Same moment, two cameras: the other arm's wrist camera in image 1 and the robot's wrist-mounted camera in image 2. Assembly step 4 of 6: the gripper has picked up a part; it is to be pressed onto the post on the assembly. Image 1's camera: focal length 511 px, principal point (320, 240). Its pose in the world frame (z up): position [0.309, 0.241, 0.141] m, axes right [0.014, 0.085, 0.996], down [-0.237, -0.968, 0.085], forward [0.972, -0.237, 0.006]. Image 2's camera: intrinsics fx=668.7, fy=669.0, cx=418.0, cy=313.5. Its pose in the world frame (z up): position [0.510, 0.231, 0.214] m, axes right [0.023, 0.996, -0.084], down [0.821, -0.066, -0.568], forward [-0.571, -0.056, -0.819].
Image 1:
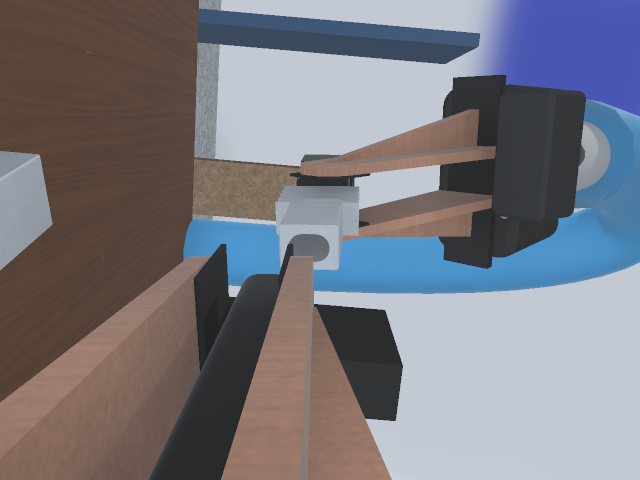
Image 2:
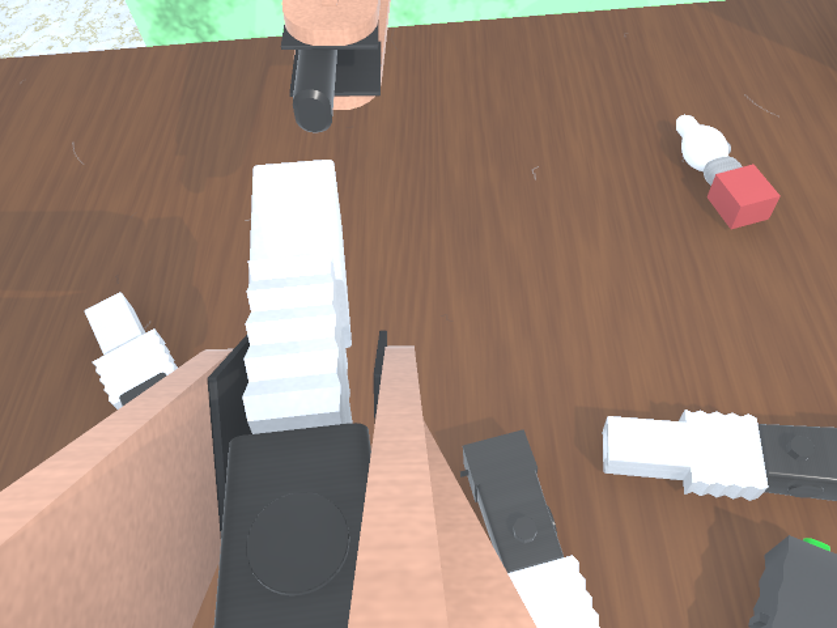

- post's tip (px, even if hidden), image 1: (267, 289)
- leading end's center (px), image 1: (308, 248)
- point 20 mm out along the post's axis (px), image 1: (276, 261)
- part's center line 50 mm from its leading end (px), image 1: (323, 196)
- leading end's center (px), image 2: (299, 199)
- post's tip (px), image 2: (312, 115)
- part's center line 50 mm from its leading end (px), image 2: (308, 496)
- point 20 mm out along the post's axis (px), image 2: (304, 190)
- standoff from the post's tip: 29.2 mm
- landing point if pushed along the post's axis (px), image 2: (312, 83)
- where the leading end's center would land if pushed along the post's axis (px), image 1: (304, 285)

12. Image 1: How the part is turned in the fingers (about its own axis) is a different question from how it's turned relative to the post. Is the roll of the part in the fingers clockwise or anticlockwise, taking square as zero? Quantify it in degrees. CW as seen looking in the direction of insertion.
0°

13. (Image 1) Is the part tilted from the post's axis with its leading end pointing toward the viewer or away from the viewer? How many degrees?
away, 7°

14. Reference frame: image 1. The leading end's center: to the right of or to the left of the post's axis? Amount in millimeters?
right, 6.9 mm

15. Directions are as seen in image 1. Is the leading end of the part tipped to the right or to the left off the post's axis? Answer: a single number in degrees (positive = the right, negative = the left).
-3

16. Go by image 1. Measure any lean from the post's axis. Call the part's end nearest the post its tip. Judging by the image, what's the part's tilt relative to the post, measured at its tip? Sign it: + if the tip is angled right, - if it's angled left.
-3°

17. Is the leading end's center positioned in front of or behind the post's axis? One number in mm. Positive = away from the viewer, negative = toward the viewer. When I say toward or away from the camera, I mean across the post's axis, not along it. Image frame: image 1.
-2.5

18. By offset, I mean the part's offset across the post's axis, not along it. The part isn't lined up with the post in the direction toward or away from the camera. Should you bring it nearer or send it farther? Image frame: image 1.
Farther
